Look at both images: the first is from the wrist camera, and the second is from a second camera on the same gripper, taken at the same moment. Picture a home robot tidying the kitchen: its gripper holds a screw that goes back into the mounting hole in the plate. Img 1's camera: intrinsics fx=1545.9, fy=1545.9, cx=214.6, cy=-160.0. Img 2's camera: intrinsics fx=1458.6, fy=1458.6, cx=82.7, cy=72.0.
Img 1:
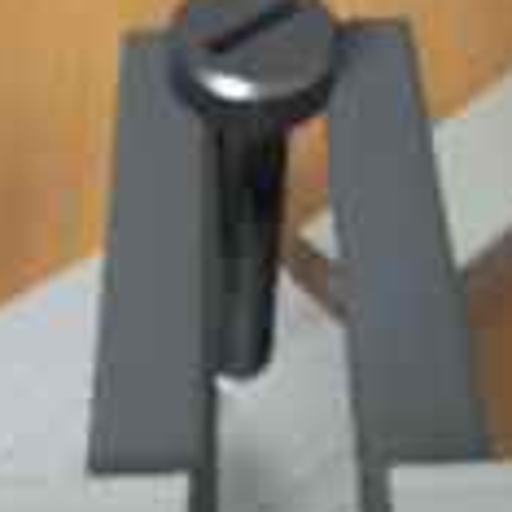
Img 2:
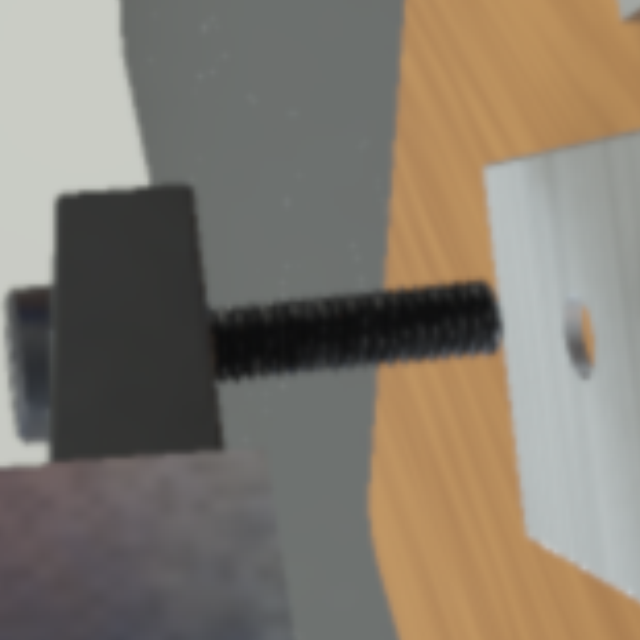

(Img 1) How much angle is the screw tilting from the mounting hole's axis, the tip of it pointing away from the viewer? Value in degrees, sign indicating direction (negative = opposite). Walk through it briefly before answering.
Tip at x=237, y=351
30 mm back along its center line: x=251, y=95
If it were straight, that would be at x=231, y=70
The difference has a component of 24.1 px toward the viewer
At about 9.93 px/mm, that's 24.1 / 9.93 = 2.4 mm
Its rear end leans asin(2.4 / 30) = 5° that way, so its tip points away from the viewer
Answer: 5

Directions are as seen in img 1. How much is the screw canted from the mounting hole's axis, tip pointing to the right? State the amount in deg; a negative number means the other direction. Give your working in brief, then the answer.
Tip at x=237, y=351
30 mm back along its center line: x=251, y=95
If it were straight, that would be at x=231, y=70
The difference has a component of 18.8 px to the right
At about 14.52 px/mm, that's 18.8 / 14.52 = 1.3 mm
Its rear end leans asin(1.3 / 30) = 2° that way, so its tip points to the left
Answer: -2
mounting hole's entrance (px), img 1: x=206, y=409
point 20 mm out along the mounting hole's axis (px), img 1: x=199, y=242
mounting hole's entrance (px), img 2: x=578, y=336
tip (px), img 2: x=488, y=316
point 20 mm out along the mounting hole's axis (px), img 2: x=321, y=357
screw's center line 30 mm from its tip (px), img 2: x=99, y=357
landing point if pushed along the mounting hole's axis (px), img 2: x=582, y=308
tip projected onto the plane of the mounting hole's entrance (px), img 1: x=238, y=408

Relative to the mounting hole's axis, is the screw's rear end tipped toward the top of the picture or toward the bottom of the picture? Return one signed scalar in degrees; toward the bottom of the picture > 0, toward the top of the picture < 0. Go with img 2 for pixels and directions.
1
